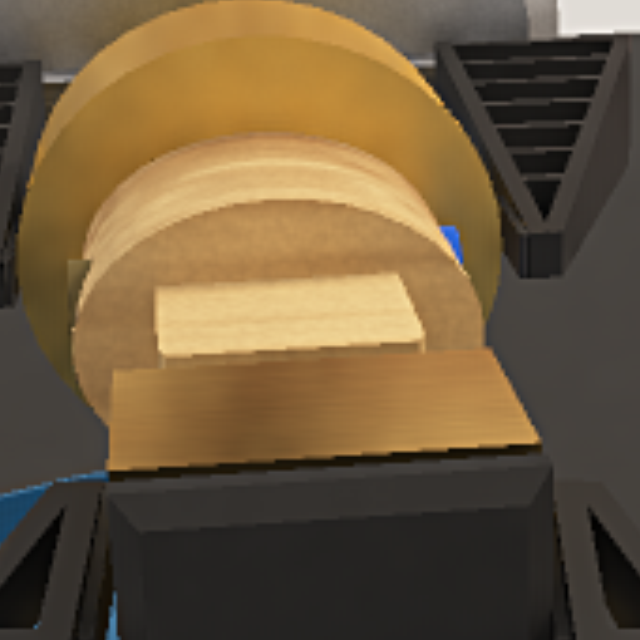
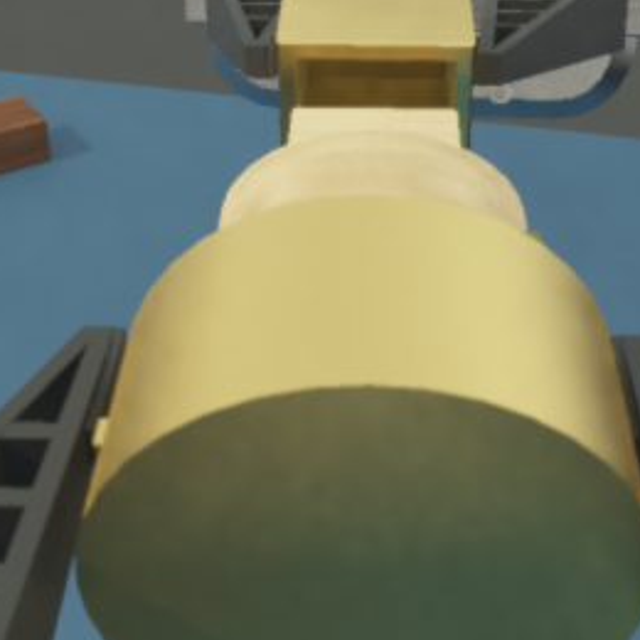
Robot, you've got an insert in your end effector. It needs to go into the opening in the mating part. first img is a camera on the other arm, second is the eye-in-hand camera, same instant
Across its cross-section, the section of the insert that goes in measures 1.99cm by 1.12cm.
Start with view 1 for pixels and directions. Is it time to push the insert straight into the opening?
Yes. It's lined up and straight, so guide it straight in.
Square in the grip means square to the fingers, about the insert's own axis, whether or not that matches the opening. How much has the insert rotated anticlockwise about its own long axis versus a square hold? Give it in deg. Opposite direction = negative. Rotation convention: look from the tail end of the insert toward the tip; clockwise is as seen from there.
0
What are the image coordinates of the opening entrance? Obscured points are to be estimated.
[307, 473]
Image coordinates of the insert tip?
[295, 416]
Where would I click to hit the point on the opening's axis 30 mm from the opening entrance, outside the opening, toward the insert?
[279, 341]
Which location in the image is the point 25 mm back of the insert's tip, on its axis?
[275, 318]
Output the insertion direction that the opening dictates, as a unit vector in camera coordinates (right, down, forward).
[0.10, 0.33, -0.94]
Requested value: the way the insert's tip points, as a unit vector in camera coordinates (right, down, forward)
[0.10, 0.33, -0.94]
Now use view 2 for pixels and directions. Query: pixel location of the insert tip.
[374, 146]
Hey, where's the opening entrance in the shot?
[375, 100]
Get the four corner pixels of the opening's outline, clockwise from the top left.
[297, 59], [454, 62], [450, 140], [299, 138]
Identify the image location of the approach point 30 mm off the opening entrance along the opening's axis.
[373, 227]
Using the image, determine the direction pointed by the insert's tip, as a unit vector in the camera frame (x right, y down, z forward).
[-0.01, -0.60, 0.80]
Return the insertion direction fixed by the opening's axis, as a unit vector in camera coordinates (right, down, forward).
[-0.01, -0.60, 0.80]
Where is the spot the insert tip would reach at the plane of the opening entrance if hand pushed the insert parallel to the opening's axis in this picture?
[375, 101]
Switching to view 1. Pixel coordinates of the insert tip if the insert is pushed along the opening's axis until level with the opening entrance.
[308, 473]
